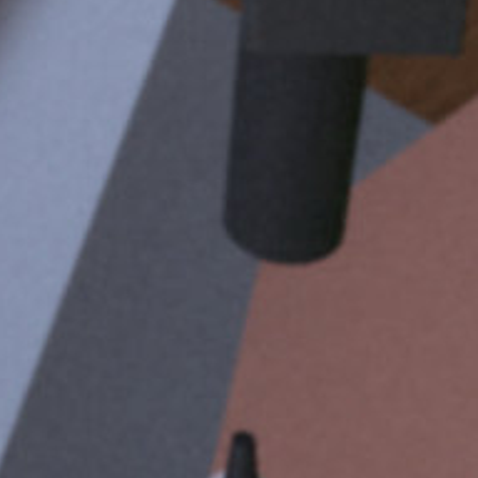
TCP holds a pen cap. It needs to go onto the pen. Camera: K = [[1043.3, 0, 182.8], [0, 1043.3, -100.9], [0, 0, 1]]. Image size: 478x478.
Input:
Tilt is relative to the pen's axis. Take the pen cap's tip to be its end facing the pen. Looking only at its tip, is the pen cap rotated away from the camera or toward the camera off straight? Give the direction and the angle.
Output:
Away from the camera, 16°
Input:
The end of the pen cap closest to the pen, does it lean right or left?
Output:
It leans left.
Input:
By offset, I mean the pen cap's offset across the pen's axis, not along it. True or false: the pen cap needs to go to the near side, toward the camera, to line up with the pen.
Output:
True
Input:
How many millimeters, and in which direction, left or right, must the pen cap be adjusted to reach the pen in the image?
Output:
3.1 mm, left
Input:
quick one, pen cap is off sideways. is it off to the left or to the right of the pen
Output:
to the right
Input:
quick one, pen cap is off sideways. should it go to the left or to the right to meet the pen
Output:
to the left
